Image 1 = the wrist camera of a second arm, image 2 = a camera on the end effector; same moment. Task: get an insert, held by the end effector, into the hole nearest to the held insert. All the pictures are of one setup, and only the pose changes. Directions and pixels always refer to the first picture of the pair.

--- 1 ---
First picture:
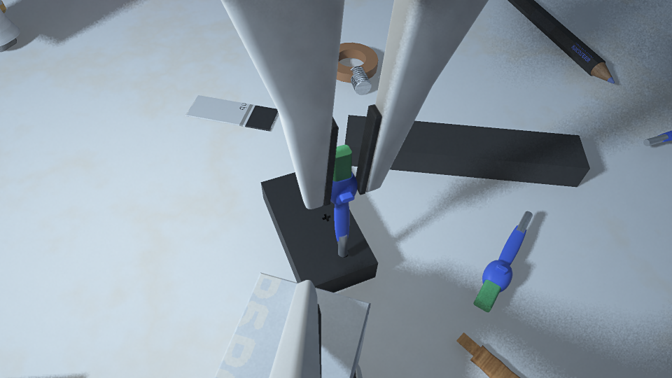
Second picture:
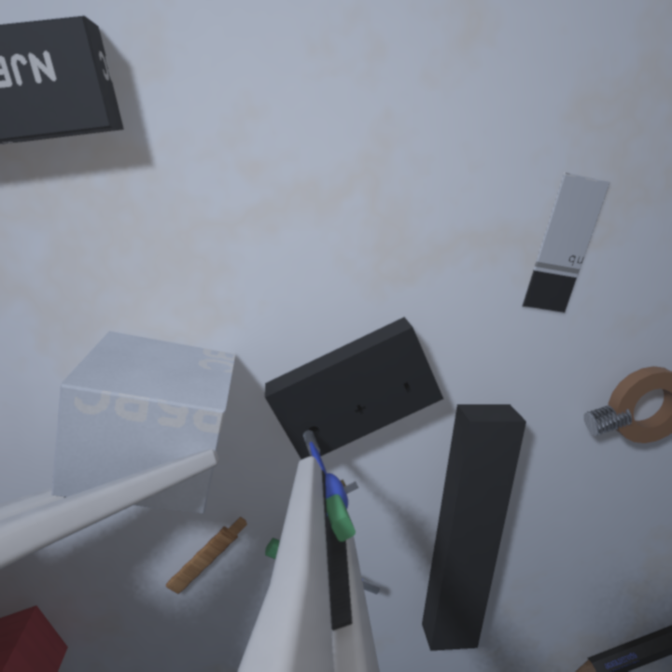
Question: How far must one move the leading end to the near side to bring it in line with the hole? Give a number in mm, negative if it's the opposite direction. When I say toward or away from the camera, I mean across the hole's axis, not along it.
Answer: -2.1
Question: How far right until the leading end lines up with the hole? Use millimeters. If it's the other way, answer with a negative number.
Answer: 0.4
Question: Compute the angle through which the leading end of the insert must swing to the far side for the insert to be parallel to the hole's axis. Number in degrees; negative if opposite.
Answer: 6
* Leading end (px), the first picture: [342, 253]
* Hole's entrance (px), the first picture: [344, 252]
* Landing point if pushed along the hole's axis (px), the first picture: [342, 257]
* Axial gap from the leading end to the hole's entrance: 3.0 mm

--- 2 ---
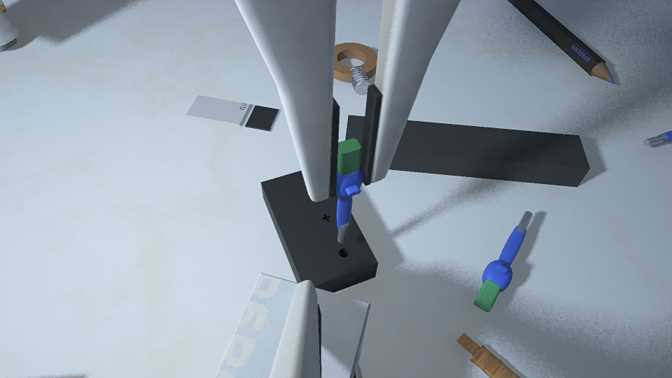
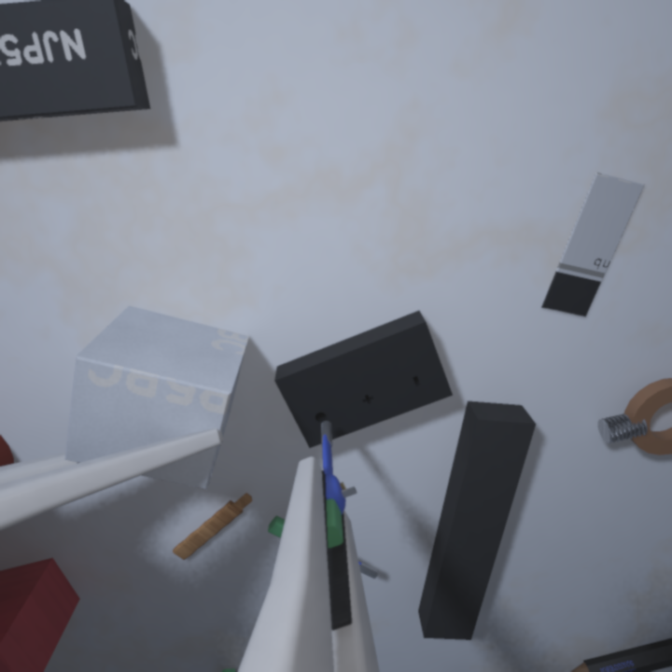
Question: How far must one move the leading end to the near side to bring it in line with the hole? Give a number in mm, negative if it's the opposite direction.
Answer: 1.7
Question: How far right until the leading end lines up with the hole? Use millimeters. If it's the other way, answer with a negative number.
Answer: 1.1
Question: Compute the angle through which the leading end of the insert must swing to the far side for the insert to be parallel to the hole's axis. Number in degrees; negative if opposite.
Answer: 0
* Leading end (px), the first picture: [342, 239]
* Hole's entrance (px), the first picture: [344, 252]
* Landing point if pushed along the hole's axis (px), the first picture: [341, 248]
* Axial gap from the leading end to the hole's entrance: 6.8 mm

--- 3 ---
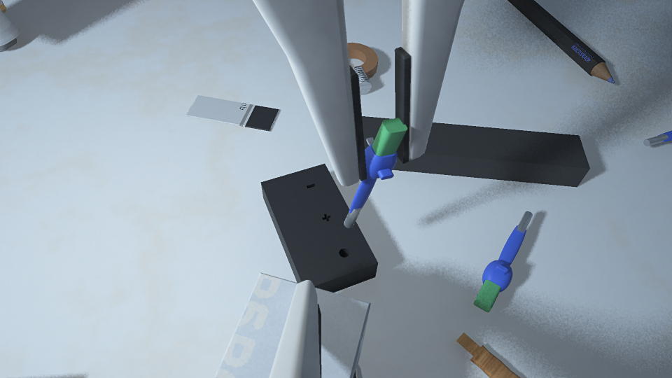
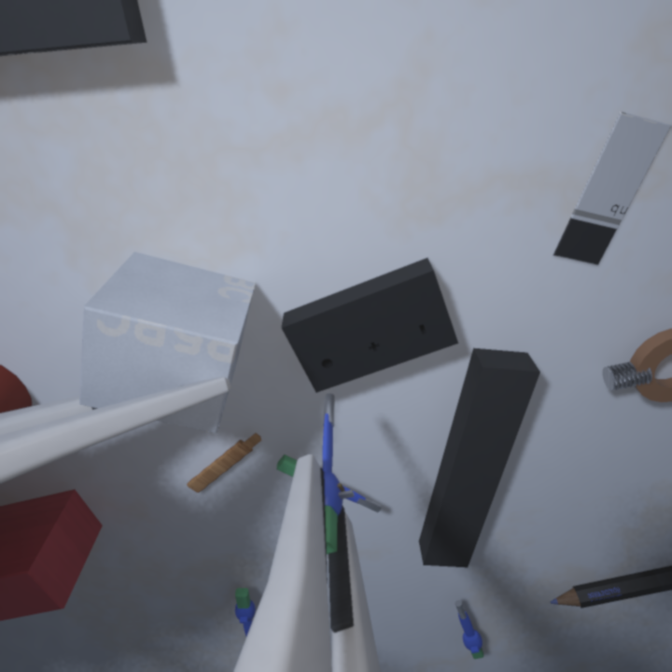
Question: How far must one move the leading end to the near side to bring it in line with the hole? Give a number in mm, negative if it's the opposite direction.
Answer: 0.8
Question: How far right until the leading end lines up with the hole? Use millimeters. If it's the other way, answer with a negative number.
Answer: -0.8
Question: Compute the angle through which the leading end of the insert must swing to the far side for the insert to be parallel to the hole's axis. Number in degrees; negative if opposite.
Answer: -1
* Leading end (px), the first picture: [348, 224]
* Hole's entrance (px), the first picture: [344, 252]
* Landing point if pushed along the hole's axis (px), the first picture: [346, 251]
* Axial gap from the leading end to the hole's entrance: 18.9 mm
